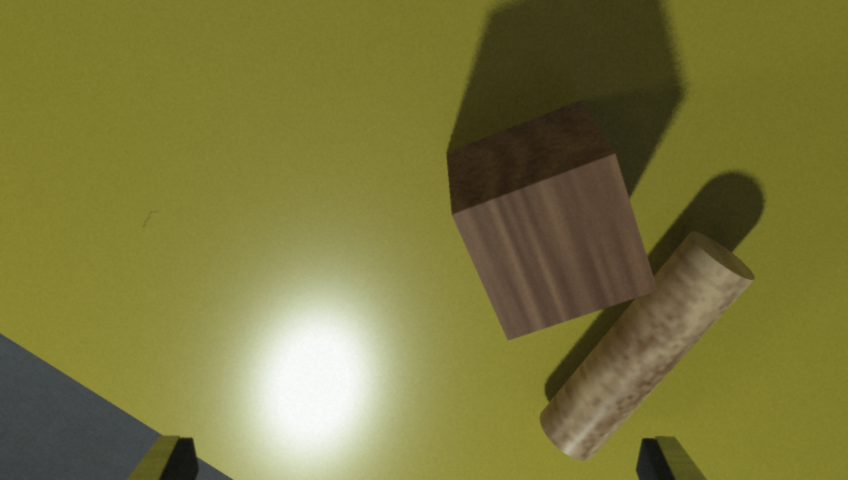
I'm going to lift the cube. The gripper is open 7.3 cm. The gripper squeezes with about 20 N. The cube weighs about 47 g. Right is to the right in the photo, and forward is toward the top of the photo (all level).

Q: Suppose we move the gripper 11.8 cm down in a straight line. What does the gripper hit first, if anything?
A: The cube
